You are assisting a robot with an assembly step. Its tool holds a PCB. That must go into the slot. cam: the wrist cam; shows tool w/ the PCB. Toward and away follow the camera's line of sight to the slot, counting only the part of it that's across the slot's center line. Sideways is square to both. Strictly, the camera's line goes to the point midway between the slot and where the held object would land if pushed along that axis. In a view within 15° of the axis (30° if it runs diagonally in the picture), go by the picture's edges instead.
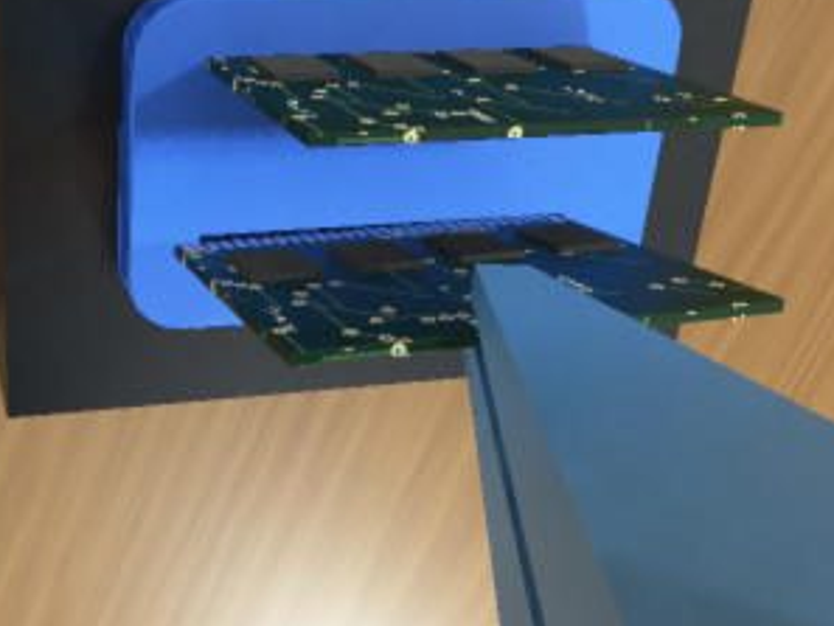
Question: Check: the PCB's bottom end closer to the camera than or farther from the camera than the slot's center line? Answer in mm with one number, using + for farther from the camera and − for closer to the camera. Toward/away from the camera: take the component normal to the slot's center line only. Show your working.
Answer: Leading end at [369, 233], slot at [386, 229]
Gap along the axis ≈ 6.9 mm
Pushed straight in, it lands at [350, 217]
Its miss has a component of 35.3 px closer to the camera
Scale that way ≈ 5.65 px/mm
Offset = 35.3 / 5.65 = 6.2 mm
=> -6.2
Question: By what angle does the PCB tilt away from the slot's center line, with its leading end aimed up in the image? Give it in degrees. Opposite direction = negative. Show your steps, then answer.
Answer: Leading end at [369, 233]
20 mm back along its center line: [438, 271]
If it were straight, that would be at [434, 288]
The difference has a component of 16.3 px up in the image
At about 7.88 px/mm, that's 16.3 / 7.88 = 2.1 mm
Its rear end leans asin(2.1 / 20) = 6° that way, so its leading end points down in the image
=> -6
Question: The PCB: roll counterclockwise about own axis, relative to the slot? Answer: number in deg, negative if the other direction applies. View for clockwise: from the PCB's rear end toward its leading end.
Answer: 1
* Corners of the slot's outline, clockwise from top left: [202, 235], [559, 213], [557, 225], [202, 247]
